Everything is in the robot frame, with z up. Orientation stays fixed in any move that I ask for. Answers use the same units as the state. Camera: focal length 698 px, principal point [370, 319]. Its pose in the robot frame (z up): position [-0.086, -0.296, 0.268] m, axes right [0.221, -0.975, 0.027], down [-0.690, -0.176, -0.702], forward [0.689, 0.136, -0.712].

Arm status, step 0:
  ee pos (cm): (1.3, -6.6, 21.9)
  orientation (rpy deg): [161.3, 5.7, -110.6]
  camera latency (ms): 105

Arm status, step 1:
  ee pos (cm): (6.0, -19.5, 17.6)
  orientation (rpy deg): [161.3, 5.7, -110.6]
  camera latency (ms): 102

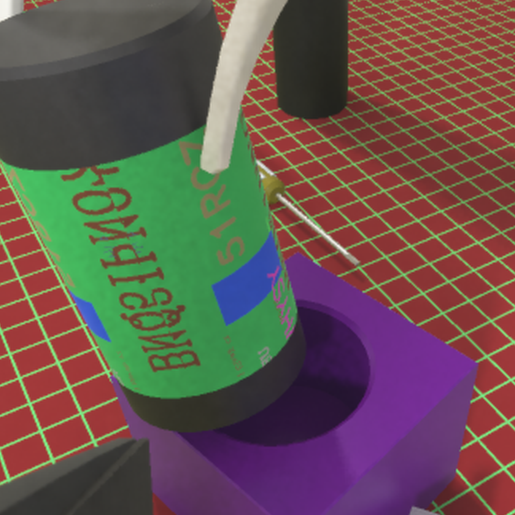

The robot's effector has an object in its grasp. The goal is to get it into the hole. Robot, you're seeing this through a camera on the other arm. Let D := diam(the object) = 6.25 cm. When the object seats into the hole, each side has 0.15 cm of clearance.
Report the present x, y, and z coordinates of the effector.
(6.0, -19.5, 17.6)
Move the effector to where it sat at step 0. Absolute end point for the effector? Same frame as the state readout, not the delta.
(1.3, -6.6, 21.9)
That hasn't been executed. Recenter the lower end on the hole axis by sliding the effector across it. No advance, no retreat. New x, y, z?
(7.1, -21.3, 17.6)
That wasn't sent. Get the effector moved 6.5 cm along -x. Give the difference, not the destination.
(-6.5, 0.0, 0.0)
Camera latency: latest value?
102 ms
